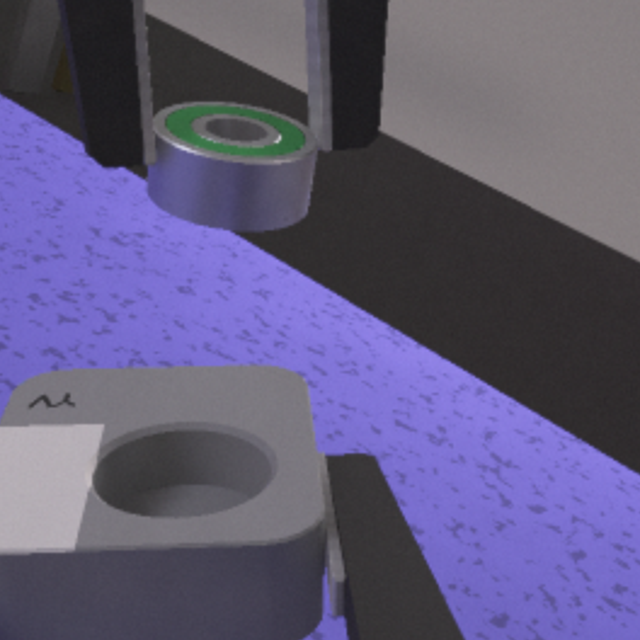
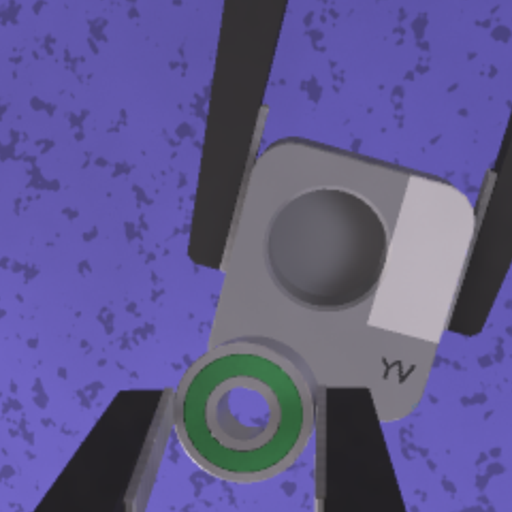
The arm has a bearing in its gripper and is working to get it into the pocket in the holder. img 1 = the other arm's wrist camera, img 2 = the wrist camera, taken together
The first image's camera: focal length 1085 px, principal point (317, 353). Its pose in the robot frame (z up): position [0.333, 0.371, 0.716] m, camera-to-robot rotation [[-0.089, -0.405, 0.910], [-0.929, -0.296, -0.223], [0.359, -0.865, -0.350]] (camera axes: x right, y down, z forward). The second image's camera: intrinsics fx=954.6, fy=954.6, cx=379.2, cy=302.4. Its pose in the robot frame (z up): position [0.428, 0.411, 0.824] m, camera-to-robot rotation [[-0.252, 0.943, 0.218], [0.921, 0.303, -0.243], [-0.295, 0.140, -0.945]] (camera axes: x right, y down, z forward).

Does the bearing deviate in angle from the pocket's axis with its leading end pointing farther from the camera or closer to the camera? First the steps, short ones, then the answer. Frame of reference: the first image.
Leading end at (228, 196)
10 mm back along its center line: (235, 130)
If it were straight, that would be at (226, 127)
The difference has a component of 2.0 px closer to the camera
At about 1.56 px/mm, that's 2.0 / 1.56 = 1.3 mm
Its tail end leans asin(1.3 / 10) = 7° that way, so its leading end points farther from the camera
Answer: Farther

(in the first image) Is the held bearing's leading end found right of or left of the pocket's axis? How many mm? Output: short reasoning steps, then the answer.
Leading end at (228, 196), pocket at (182, 466)
Gap along the axis ≈ 30.6 mm
Pushed straight in, it lands at (233, 387)
Its miss has a component of 54.6 px right
Scale that way ≈ 6.91 px/mm
Offset = 54.6 / 6.91 = 7.9 mm
Answer: Right, 7.9 mm

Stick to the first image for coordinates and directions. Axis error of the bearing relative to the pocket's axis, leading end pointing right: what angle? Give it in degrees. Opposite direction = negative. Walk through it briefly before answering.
Leading end at (228, 196)
10 mm back along its center line: (235, 130)
If it were straight, that would be at (226, 127)
The difference has a component of 9.6 px right
At about 7.16 px/mm, that's 9.6 / 7.16 = 1.3 mm
Its tail end leans asin(1.3 / 10) = 7° that way, so its leading end points left
Answer: -7

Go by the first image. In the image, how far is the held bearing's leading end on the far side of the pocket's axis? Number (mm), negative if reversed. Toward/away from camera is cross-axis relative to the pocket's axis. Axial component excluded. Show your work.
Leading end at (228, 196), pocket at (182, 466)
Gap along the axis ≈ 30.6 mm
Pushed straight in, it lands at (233, 387)
Its miss has a component of 75.3 px farther from the camera
Scale that way ≈ 3.19 px/mm
Offset = 75.3 / 3.19 = 23.6 mm
Answer: 23.6
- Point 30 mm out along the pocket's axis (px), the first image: (170, 255)
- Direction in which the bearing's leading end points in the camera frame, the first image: [-0.15, 0.85, 0.50]
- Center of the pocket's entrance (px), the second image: (327, 249)
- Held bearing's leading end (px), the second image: (253, 402)
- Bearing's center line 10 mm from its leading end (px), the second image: (242, 413)
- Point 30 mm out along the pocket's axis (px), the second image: (328, 282)
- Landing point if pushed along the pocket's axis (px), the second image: (264, 351)

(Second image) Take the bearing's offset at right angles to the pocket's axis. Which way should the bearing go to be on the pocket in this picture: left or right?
right

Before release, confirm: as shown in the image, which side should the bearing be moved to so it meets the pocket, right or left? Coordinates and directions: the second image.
Right
